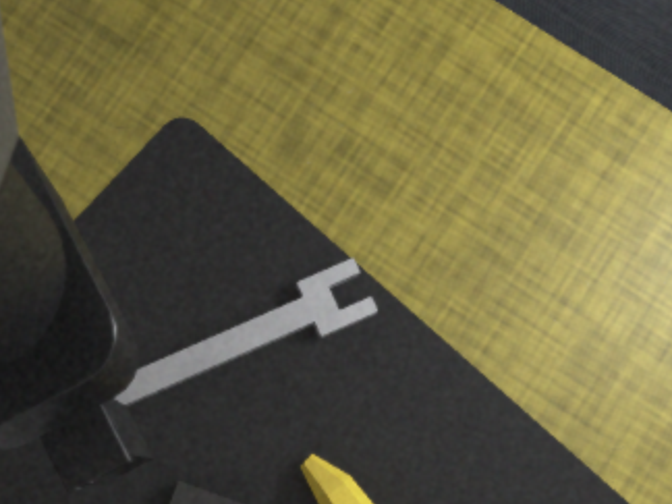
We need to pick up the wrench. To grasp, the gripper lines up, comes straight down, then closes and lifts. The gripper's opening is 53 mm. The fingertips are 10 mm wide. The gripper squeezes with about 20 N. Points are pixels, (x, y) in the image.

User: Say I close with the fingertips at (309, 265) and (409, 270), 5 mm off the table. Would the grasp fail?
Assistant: Yes.
